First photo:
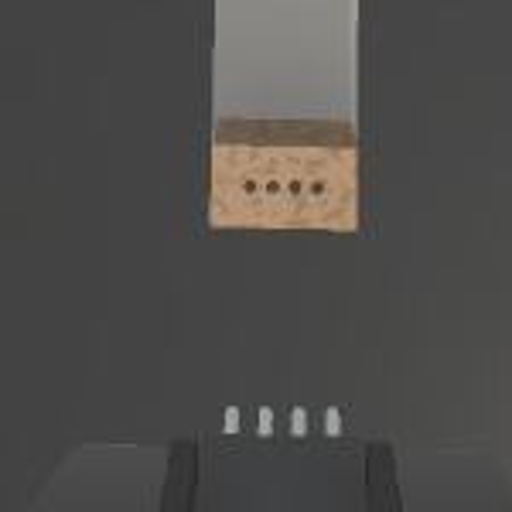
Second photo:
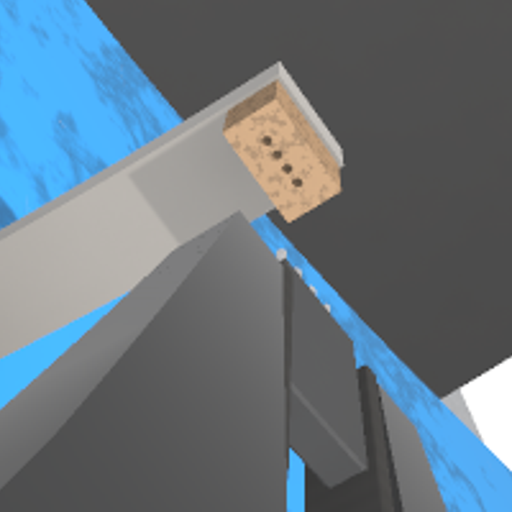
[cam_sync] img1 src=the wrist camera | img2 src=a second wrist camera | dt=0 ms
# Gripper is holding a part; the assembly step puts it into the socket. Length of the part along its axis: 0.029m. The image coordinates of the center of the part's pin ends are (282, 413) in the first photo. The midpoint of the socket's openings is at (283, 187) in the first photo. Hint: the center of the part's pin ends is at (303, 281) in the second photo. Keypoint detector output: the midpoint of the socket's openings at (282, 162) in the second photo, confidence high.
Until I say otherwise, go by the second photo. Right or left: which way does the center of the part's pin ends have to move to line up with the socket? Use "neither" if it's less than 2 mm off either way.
left

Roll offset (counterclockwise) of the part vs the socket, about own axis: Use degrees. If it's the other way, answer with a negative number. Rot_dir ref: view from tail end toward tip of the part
1

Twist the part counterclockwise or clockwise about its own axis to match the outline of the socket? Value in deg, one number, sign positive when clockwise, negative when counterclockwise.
1

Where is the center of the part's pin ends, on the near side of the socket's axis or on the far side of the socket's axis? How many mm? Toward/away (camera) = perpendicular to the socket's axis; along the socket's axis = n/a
near side, 2 mm

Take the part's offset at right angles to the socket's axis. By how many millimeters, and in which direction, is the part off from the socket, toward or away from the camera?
2 mm toward the camera

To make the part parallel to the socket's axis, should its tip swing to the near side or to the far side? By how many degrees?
0°

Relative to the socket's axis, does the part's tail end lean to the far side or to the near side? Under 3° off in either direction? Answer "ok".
ok
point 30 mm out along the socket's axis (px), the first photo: (283, 292)
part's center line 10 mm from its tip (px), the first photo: (281, 487)
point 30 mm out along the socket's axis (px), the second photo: (277, 242)
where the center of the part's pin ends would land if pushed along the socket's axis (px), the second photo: (302, 150)
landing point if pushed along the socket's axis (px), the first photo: (282, 218)

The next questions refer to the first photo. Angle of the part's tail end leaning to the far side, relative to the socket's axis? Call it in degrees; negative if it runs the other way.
0
